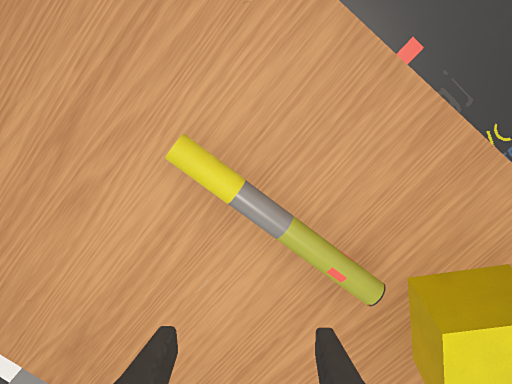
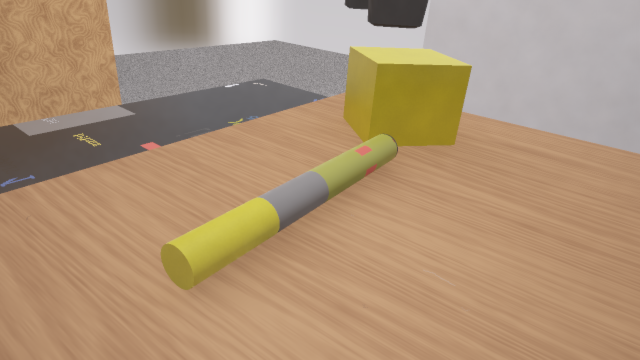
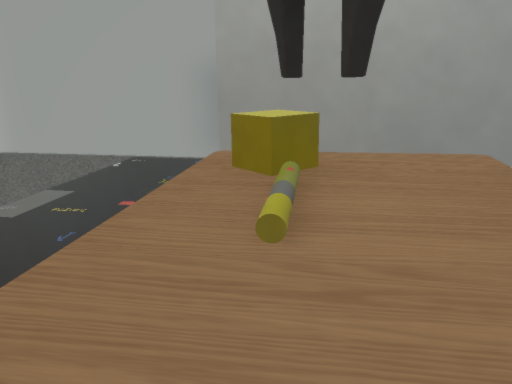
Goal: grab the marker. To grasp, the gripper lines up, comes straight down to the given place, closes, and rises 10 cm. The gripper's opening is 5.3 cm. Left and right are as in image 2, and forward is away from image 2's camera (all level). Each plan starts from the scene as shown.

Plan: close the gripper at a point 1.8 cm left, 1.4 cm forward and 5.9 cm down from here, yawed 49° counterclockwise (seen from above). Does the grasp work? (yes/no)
no

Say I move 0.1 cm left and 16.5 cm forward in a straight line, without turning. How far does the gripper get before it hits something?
All the way

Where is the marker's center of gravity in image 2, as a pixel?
[309, 190]

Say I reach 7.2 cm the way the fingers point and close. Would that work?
No

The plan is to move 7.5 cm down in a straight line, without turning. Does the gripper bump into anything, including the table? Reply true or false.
true

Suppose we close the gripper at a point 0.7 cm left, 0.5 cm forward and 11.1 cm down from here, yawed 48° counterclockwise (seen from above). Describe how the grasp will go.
A finger hits the table on the way in.
